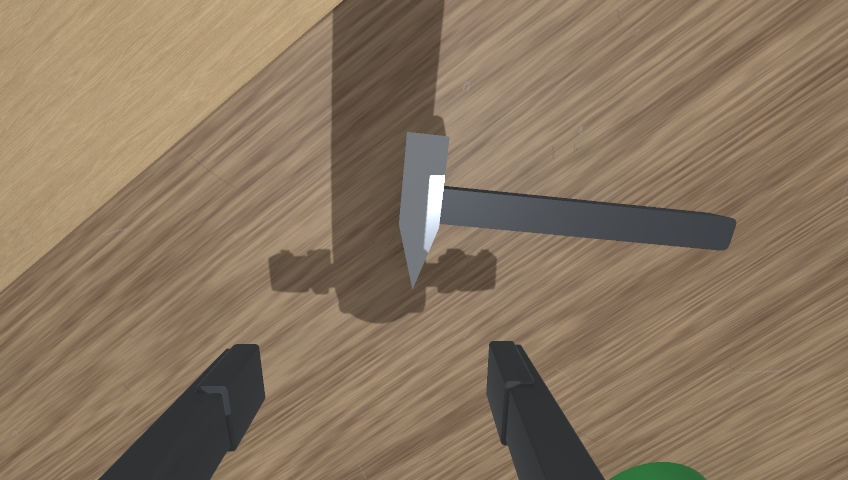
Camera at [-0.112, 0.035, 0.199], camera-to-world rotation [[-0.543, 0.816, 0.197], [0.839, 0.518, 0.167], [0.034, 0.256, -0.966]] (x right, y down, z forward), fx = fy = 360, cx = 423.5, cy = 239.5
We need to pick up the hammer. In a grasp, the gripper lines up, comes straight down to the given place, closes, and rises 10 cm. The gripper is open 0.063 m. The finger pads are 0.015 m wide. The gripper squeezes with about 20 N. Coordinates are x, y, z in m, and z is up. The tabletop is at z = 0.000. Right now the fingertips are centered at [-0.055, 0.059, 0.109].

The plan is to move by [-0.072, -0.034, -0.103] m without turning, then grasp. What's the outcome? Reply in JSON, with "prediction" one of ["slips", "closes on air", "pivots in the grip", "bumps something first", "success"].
{"prediction": "closes on air"}
